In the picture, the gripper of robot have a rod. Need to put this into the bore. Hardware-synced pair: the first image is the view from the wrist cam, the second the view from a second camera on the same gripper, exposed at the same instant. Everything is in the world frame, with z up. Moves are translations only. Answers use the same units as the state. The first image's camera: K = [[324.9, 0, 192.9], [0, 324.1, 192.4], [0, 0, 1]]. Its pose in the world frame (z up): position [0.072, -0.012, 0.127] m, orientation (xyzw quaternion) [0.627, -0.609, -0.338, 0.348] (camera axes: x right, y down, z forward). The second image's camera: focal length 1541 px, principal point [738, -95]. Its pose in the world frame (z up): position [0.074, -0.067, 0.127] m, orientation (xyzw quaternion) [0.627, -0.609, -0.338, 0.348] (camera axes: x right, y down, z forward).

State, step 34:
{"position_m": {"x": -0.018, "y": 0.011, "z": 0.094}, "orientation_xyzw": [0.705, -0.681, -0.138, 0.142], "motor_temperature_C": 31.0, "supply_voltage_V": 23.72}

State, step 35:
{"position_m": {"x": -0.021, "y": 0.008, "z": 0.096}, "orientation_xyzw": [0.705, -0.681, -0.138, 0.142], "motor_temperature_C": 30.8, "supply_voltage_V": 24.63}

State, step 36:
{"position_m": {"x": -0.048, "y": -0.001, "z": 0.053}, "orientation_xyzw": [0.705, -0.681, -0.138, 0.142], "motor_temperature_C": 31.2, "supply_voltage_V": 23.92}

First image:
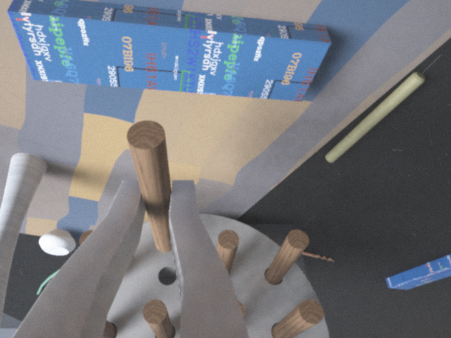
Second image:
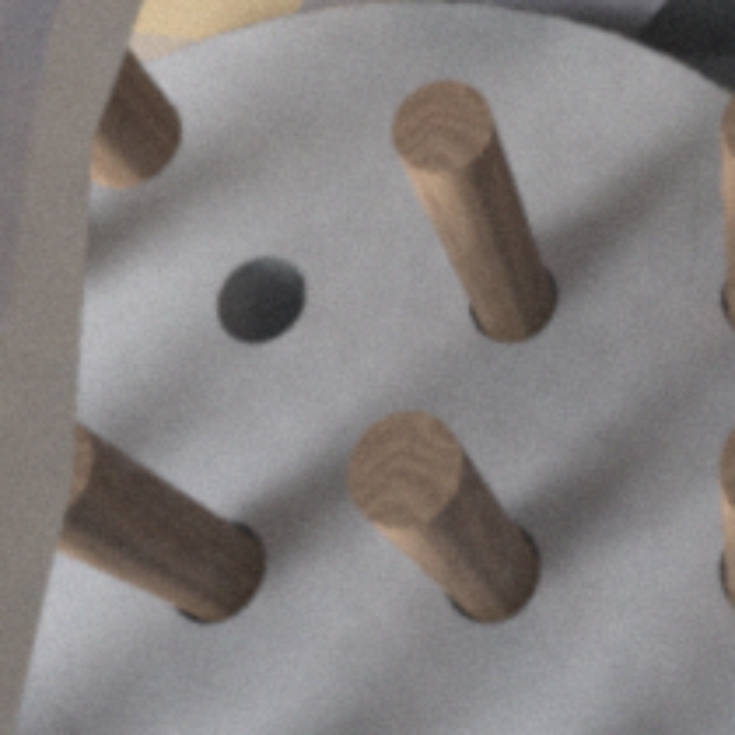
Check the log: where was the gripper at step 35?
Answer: {"x": -0.021, "y": 0.008, "z": 0.096}

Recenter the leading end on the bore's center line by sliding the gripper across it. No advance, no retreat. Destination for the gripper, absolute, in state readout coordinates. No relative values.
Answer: {"x": -0.048, "y": 0.003, "z": 0.049}

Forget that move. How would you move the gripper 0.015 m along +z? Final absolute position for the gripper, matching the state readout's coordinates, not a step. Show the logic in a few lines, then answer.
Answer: Now at {"x": -0.048, "y": -0.001, "z": 0.053}
Move by {"x": 0.000, "y": 0.000, "z": 0.015}
x: -0.048 + 0.000 = -0.048
y: -0.001 + 0.000 = -0.001
z: 0.053 + 0.015 = 0.068
So: {"x": -0.048, "y": -0.001, "z": 0.068}
